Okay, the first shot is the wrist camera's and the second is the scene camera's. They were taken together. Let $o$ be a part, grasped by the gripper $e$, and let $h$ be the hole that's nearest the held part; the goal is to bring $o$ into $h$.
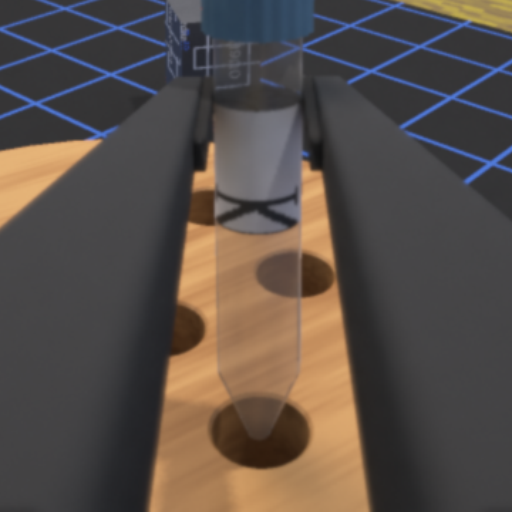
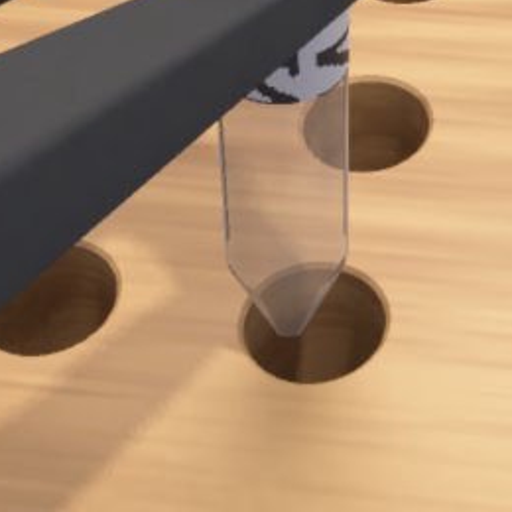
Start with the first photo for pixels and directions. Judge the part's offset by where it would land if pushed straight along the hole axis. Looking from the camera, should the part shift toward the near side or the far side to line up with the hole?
Far side
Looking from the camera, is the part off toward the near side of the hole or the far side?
Near side
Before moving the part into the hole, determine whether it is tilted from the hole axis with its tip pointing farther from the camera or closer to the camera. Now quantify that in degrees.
closer, 7 deg
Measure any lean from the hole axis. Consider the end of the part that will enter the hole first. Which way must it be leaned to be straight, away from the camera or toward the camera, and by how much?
Away from the camera, 7°
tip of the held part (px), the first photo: [259, 433]
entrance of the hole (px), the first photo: [260, 428]
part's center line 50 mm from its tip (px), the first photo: [258, 180]
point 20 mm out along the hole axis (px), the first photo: [262, 340]
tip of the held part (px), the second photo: [289, 326]
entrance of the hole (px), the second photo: [314, 321]
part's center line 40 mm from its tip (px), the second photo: [282, 84]
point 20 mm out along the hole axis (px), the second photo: [300, 221]
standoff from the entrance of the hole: 2.2 mm
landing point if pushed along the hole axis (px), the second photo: [291, 336]
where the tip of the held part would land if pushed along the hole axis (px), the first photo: [258, 443]
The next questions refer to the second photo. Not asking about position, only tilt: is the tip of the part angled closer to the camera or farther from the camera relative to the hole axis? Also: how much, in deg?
closer, 5 deg
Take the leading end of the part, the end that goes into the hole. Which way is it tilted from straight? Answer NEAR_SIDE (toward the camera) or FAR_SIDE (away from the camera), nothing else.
NEAR_SIDE
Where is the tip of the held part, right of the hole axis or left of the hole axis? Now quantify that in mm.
left, 3.3 mm
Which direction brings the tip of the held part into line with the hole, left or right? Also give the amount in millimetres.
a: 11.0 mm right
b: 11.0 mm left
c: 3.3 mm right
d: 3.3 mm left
c
